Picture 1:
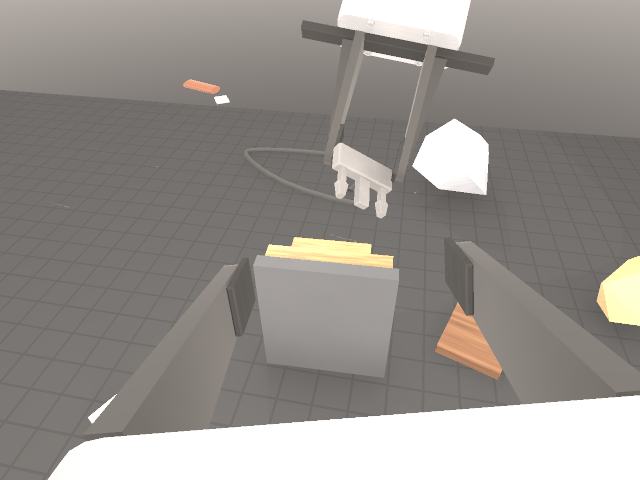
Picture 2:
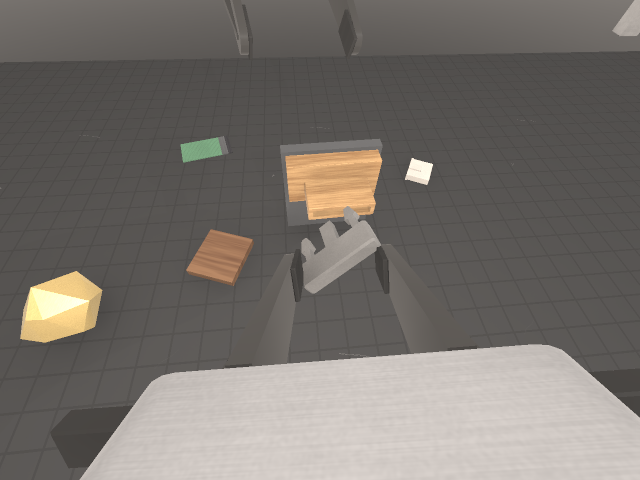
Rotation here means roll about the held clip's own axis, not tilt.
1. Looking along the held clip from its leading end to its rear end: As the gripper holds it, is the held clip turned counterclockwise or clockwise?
clockwise
